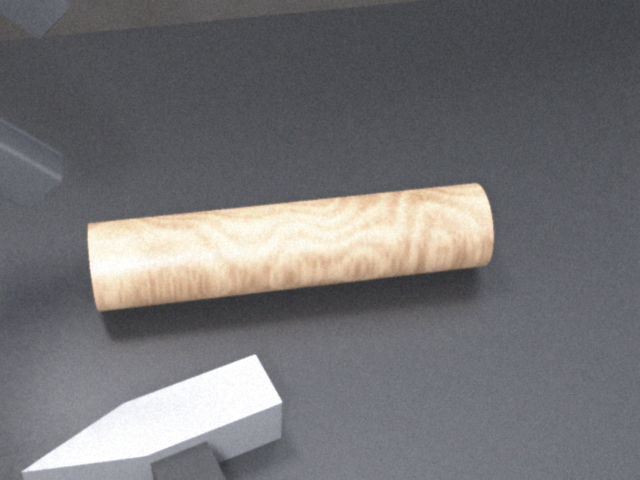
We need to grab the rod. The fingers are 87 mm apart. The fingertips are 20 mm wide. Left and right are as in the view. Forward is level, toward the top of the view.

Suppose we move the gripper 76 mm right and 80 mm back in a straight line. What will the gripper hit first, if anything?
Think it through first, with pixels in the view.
Path of the gripper's tip: (51, 91) to (245, 254)
Height above the table: 109 mm to 109 mm
Nothing is in the way.
Answer: Nothing
